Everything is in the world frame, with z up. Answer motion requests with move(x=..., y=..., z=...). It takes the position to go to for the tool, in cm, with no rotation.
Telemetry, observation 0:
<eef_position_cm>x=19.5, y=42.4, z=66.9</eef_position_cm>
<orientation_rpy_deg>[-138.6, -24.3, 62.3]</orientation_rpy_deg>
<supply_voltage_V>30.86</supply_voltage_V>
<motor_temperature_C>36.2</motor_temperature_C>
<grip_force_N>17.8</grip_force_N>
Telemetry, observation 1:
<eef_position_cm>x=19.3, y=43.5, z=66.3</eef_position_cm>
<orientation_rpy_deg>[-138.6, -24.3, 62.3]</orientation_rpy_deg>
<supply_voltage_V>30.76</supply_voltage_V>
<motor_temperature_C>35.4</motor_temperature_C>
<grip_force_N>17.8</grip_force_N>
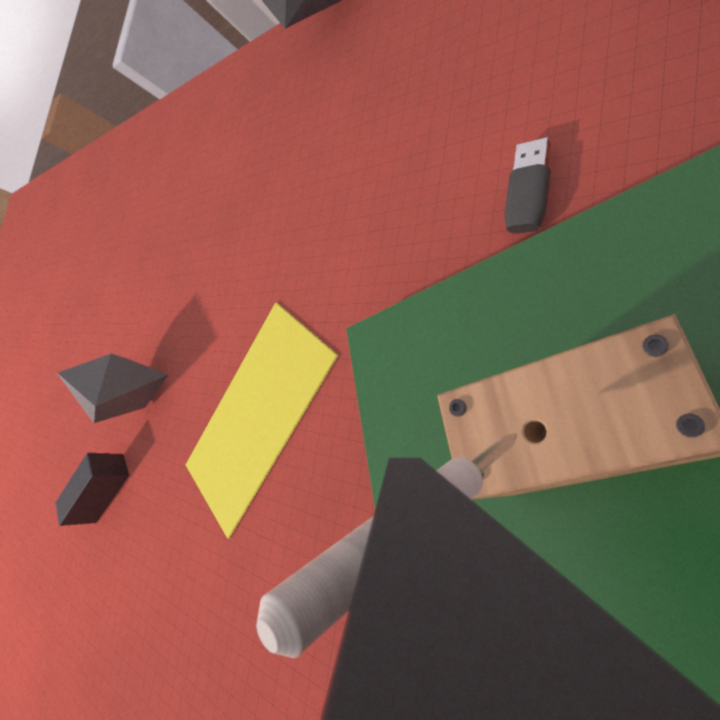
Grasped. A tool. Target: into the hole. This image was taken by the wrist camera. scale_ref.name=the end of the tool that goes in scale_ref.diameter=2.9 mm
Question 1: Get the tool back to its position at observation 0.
move(x=19.5, y=42.4, z=66.9)
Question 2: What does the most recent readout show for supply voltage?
30.76 V
